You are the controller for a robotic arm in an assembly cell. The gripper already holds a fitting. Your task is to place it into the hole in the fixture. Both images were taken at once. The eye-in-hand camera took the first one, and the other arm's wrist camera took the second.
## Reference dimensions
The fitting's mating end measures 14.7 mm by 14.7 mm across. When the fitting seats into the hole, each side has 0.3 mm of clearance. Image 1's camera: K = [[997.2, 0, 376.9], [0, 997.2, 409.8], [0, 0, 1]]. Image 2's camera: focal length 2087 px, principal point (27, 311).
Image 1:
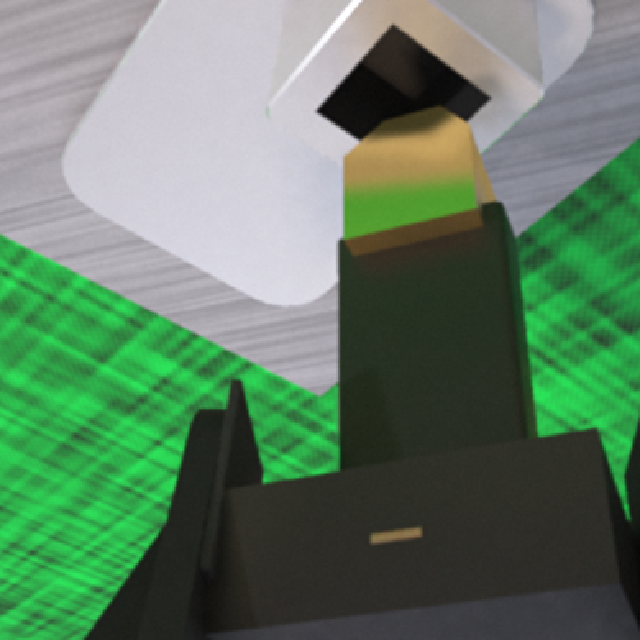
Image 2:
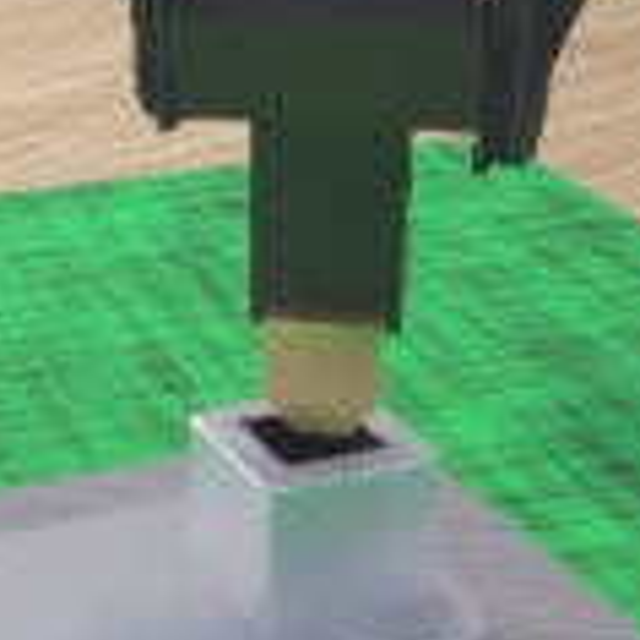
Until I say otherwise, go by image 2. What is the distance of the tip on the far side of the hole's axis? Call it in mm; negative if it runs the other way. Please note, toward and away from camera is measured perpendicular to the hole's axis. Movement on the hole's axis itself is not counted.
-2
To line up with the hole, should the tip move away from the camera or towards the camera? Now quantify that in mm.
2 mm away
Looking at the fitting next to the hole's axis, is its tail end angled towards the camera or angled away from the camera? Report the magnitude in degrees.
10° towards
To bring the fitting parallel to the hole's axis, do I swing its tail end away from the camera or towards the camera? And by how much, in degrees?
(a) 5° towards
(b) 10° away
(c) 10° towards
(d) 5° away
b
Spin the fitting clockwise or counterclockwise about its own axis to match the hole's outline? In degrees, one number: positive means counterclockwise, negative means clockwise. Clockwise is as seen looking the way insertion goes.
33
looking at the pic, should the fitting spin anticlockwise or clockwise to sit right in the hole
anticlockwise
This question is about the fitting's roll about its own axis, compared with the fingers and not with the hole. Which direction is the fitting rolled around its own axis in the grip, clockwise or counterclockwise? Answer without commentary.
Counterclockwise
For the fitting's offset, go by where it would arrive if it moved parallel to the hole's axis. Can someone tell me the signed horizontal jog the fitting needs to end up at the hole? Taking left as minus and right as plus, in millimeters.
-2 mm
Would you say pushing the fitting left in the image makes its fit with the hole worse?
No
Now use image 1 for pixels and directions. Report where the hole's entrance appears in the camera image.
(402, 104)
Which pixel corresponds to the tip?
(420, 133)
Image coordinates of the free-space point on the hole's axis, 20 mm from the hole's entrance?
(397, 214)
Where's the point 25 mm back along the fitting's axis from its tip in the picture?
(430, 304)
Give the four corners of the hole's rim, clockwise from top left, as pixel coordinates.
(392, 23), (492, 98), (410, 175), (314, 111)
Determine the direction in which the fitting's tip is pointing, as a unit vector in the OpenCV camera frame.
[-0.02, -0.88, 0.47]
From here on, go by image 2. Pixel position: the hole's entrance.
(312, 433)
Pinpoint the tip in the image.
(324, 418)
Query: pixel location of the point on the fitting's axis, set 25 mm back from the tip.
(328, 253)
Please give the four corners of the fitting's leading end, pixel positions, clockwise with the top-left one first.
(300, 400), (353, 404), (348, 435), (295, 431)
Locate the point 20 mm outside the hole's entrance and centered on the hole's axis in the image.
(315, 292)
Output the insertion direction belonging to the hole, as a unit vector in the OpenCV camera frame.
[0.03, 0.92, 0.38]
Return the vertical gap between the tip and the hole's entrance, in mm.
3
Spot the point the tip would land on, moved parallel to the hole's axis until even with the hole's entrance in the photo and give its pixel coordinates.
(323, 441)
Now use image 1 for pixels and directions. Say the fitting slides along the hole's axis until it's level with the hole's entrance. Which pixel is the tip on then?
(421, 115)
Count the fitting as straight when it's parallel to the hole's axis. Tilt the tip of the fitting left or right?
Right
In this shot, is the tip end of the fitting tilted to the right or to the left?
It's tilted to the left.
